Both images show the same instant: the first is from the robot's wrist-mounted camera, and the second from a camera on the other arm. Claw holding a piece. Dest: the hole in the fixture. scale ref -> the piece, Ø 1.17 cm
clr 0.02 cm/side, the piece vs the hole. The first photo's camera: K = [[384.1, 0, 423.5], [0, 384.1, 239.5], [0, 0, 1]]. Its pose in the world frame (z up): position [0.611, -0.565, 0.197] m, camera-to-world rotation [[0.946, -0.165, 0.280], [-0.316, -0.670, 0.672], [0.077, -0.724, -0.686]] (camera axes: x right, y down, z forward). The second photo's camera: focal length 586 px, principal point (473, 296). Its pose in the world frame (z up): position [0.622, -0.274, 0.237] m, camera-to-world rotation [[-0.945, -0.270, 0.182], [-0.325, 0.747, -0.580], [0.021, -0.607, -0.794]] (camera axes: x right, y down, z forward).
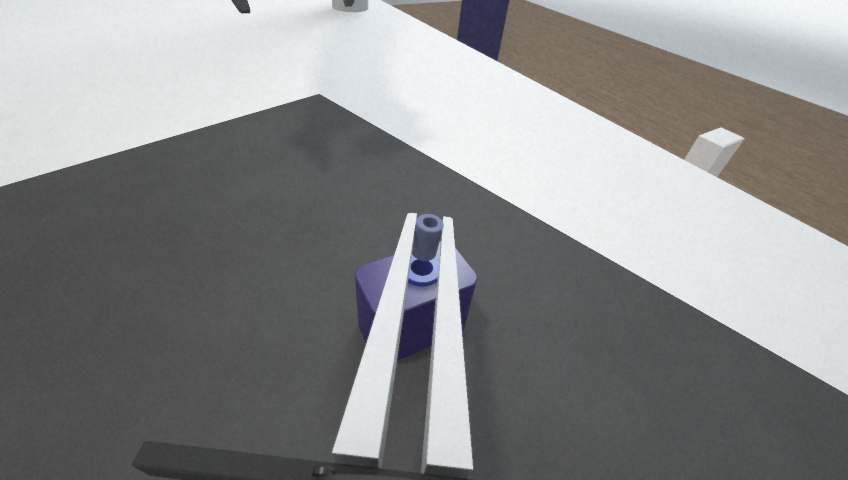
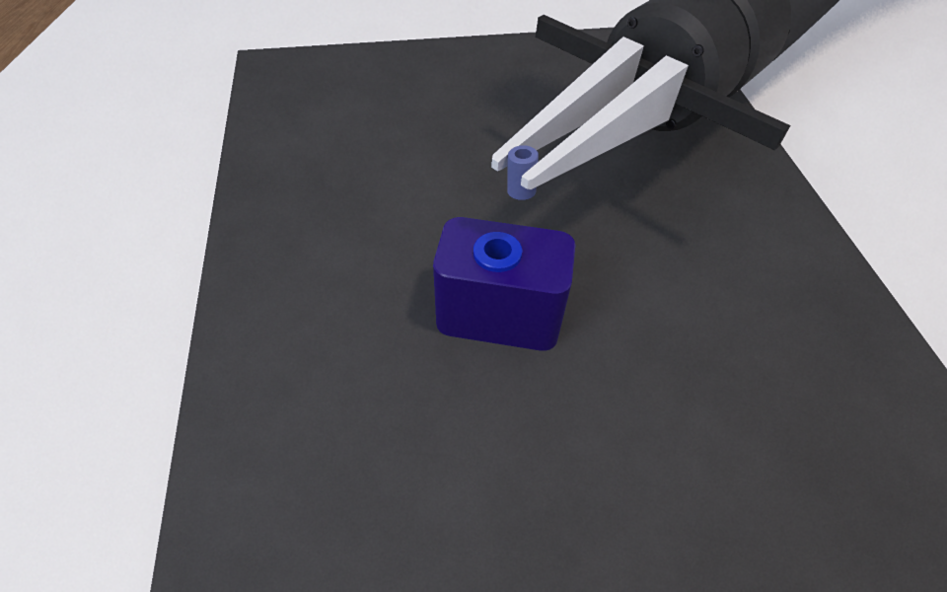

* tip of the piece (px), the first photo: (423, 251)
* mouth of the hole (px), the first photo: (421, 267)
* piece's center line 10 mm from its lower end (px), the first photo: (427, 235)
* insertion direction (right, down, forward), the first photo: [-0.08, 0.72, 0.69]
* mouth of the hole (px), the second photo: (497, 248)
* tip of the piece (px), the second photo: (521, 190)
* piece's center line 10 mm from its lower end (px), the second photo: (522, 170)
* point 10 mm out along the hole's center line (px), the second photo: (499, 232)
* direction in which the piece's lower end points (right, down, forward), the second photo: [0.03, 0.65, 0.76]
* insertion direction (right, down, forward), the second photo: [-0.02, 0.61, 0.79]
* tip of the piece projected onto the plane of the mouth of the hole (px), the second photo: (516, 232)
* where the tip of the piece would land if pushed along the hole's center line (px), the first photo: (419, 286)

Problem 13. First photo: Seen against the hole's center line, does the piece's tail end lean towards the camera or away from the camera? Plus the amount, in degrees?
0°

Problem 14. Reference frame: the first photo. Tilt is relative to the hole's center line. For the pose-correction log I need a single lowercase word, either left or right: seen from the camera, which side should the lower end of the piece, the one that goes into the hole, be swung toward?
right

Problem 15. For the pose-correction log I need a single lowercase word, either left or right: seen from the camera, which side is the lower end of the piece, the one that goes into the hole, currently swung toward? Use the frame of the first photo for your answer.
left

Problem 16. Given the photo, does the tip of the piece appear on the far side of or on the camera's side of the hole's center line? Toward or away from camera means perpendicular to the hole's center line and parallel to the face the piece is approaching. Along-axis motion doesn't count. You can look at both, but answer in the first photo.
camera's side

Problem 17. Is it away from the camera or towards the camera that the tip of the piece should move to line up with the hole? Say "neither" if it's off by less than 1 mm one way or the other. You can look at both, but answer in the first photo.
away
